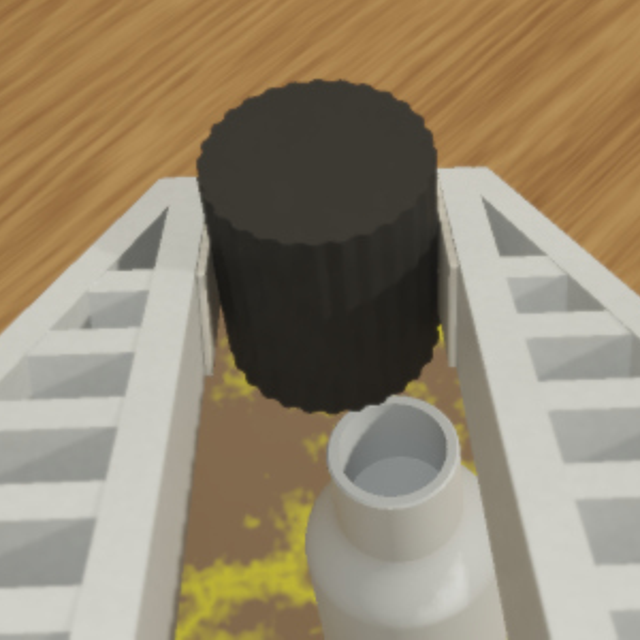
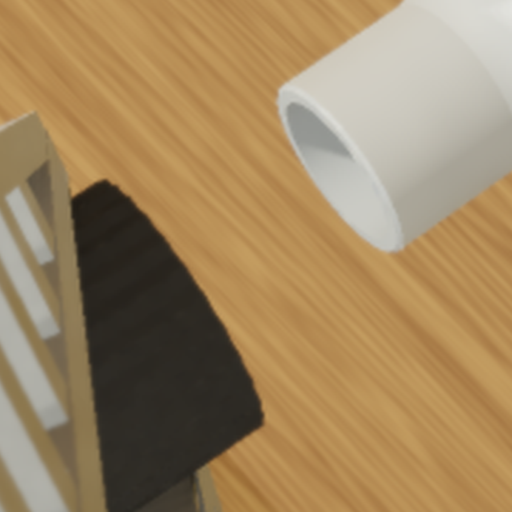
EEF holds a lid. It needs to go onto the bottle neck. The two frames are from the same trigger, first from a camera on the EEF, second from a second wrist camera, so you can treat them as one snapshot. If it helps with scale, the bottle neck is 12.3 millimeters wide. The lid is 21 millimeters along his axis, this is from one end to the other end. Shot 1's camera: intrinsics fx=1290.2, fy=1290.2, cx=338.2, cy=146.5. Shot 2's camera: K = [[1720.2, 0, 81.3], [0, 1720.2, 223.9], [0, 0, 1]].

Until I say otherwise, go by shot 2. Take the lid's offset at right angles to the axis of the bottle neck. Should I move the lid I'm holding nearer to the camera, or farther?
I should move it nearer.
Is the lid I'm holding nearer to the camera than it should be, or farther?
It's farther than it should be.
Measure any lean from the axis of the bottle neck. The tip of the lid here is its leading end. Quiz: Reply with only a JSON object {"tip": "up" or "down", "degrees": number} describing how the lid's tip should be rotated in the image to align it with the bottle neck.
{"tip": "up", "degrees": 1.6}
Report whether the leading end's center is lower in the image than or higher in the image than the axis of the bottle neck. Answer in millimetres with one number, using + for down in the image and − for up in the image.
1
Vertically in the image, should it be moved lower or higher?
Higher
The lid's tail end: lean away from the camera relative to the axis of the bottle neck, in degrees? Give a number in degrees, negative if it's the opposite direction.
-1.4
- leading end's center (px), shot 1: (333, 326)
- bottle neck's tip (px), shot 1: (392, 448)
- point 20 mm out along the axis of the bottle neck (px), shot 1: (374, 306)
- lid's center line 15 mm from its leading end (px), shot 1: (321, 208)
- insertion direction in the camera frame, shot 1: [0.10, 0.73, 0.67]
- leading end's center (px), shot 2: (179, 303)
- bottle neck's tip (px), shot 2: (335, 171)
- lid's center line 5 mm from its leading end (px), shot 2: (114, 345)
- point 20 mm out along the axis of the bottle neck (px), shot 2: (66, 357)
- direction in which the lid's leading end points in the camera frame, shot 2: [0.83, -0.53, 0.15]
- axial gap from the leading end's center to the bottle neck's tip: 12 mm
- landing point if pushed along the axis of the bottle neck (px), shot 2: (325, 201)
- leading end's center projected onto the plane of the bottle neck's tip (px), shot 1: (346, 405)
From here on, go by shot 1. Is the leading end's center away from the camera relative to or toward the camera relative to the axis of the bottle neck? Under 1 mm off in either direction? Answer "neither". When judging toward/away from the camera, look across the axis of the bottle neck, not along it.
away
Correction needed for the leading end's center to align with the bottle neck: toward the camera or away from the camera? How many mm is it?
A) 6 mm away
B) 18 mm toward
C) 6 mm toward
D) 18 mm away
C
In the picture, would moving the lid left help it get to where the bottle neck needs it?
No
